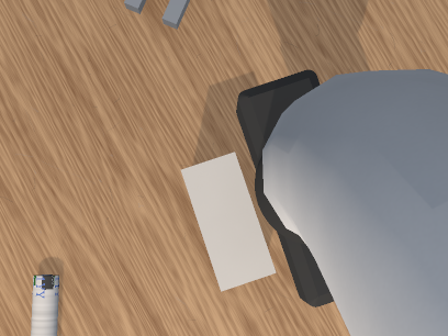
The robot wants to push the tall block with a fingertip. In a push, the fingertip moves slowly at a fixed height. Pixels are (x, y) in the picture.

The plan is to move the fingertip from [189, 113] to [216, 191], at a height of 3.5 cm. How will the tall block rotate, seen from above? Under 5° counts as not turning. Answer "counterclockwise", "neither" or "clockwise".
neither
